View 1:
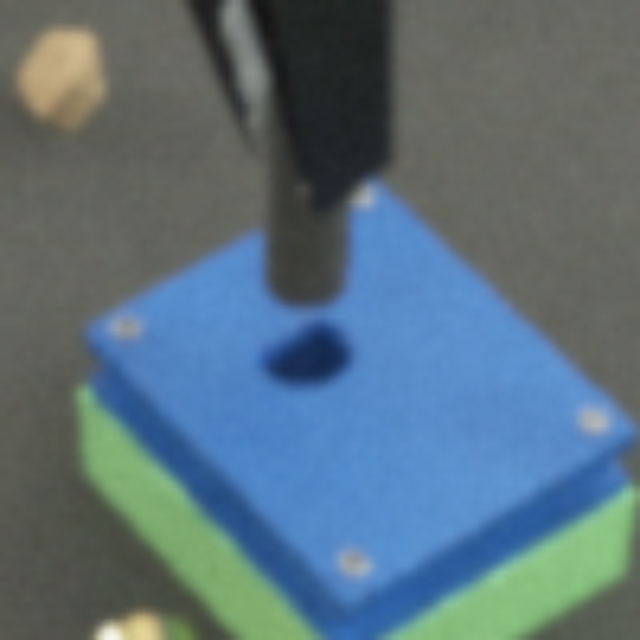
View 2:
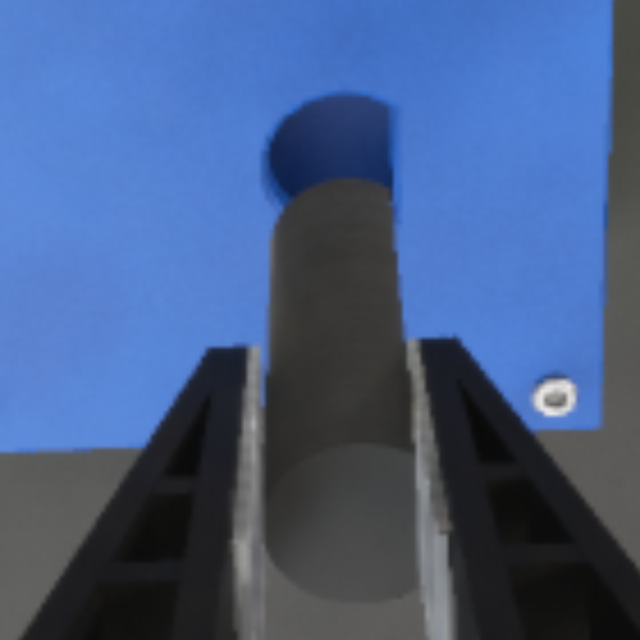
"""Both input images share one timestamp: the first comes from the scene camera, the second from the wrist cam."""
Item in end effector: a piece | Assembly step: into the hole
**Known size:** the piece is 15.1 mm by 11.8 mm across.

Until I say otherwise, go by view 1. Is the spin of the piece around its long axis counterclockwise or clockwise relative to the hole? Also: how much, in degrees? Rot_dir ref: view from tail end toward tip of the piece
0°
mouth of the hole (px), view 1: [304, 349]
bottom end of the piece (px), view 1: [305, 278]
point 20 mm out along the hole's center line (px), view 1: [306, 265]
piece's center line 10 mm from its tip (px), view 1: [307, 235]
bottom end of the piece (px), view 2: [347, 247]
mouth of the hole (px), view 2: [345, 168]
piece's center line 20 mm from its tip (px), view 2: [353, 362]
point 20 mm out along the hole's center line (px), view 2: [350, 263]
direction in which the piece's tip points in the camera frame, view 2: [-0.01, -0.42, 0.91]
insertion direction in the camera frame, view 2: [-0.01, -0.42, 0.91]
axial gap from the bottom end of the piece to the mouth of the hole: 17.2 mm
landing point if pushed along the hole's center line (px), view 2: [343, 166]
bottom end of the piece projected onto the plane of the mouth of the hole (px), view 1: [304, 350]
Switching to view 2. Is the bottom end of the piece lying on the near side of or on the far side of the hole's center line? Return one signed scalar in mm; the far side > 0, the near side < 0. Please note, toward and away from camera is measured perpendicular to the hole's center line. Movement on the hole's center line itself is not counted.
-0.2
